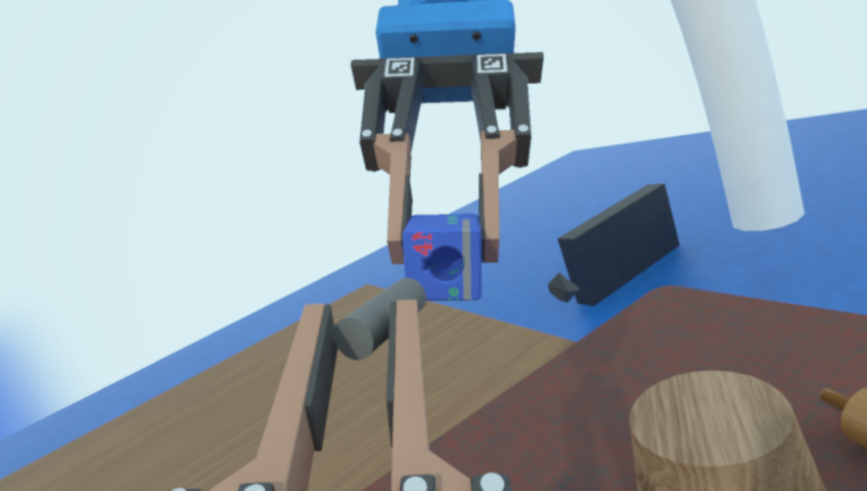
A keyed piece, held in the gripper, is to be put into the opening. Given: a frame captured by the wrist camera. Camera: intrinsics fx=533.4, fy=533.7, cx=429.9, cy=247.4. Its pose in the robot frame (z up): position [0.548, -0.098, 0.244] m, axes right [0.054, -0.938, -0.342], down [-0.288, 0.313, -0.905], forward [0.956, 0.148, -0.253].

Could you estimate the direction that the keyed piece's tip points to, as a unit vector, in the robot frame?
[0.94, -0.31, -0.13]
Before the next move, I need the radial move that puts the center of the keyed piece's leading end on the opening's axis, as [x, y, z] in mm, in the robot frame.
[-0.1, -11.8, -2.5]
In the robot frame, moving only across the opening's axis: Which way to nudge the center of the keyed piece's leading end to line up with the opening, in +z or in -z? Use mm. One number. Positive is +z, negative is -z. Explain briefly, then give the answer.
Move right ≈ 11.4 mm, along [-0.01, -0.86, -0.52]
Move away from the camera ≈ -3.9 mm, along [-0.02, 0.52, -0.86]
z: 11.4 × -0.52 + -3.9 × -0.86 = -2.6 mm
=> -2.6
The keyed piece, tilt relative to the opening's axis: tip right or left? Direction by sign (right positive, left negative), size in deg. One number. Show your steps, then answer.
Tip at [409, 295]
30 mm back along its center line: [366, 328]
If it were straight, that would be at [398, 330]
The difference has a component of 32.2 px left
At about 3.33 px/mm, that's 32.2 / 3.33 = 9.7 mm
Its tail end leans asin(9.7 / 30) = 19° that way, so its tip points right
=> +19
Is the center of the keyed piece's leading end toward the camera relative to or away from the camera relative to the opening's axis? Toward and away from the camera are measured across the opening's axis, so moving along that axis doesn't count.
Away
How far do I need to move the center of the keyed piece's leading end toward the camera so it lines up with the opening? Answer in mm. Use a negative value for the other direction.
+3.9
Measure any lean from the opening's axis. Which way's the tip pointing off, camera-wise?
Toward the camera.
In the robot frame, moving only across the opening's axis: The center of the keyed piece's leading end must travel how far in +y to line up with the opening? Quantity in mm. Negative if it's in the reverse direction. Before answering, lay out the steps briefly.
Move right ≈ 11.4 mm, along [-0.01, -0.86, -0.52]
Move away from the camera ≈ -3.9 mm, along [-0.02, 0.52, -0.86]
y: 11.4 × -0.86 + -3.9 × 0.52 = -11.8 mm
=> -11.8
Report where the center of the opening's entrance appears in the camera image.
[446, 264]
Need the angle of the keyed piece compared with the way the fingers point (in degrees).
30 degrees
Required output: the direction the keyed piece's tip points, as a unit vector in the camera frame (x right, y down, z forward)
[0.39, -0.25, 0.89]
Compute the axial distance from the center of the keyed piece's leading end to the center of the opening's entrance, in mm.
32.7 mm
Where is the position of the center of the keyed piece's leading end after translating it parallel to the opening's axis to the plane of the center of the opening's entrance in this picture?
[417, 268]
